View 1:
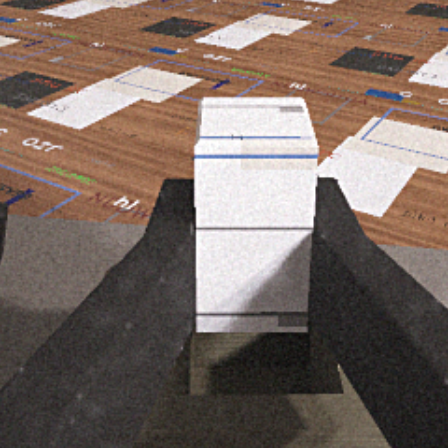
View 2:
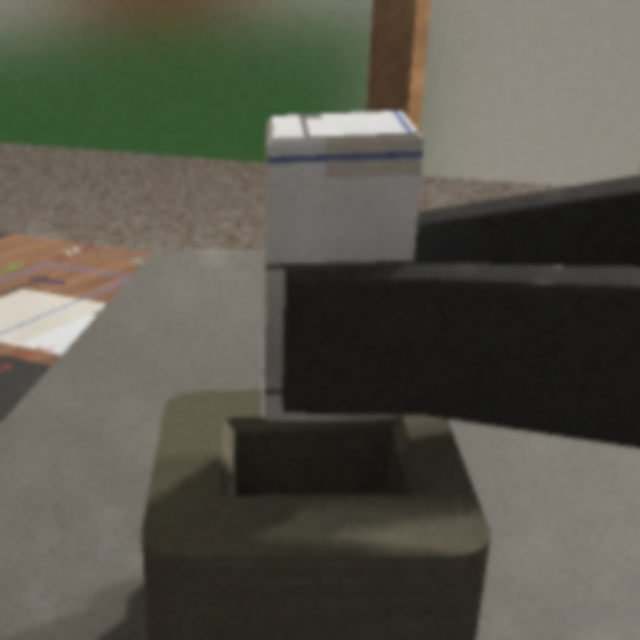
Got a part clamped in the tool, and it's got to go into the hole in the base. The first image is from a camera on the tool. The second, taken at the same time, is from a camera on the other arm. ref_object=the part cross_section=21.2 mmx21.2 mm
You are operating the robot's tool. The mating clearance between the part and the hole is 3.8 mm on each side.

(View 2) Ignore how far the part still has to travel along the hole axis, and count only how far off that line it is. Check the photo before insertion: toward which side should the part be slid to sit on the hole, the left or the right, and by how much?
The left, 1 mm
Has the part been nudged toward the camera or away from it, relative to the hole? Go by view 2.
Toward it
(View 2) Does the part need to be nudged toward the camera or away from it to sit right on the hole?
Away from it
